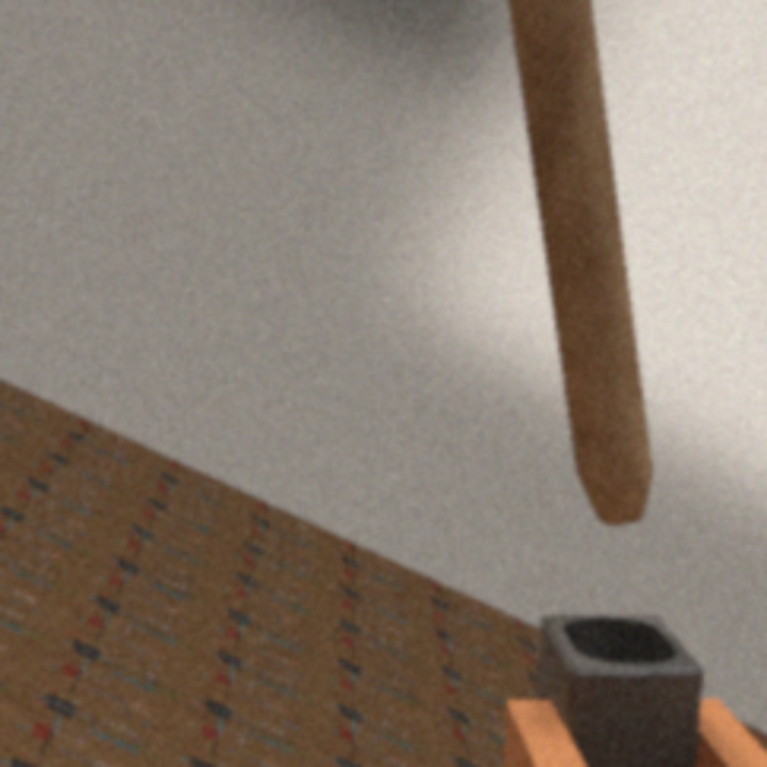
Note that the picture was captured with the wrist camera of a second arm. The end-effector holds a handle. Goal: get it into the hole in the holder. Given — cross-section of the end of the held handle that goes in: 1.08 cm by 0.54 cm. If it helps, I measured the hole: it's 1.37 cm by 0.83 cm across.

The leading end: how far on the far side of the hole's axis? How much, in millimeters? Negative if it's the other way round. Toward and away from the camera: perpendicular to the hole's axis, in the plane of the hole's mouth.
5.6
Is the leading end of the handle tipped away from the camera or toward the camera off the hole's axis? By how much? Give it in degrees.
toward, 1.0°
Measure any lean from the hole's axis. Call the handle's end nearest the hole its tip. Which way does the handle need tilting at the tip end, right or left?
Left
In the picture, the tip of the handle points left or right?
right
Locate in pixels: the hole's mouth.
(618, 639)
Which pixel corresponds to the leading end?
(620, 518)
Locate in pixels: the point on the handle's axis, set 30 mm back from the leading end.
(569, 153)
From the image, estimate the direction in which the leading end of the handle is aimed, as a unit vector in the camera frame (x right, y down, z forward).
[0.19, 0.95, 0.26]
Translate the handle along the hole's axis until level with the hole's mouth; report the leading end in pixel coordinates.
(613, 621)
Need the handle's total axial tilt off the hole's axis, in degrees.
11.3°
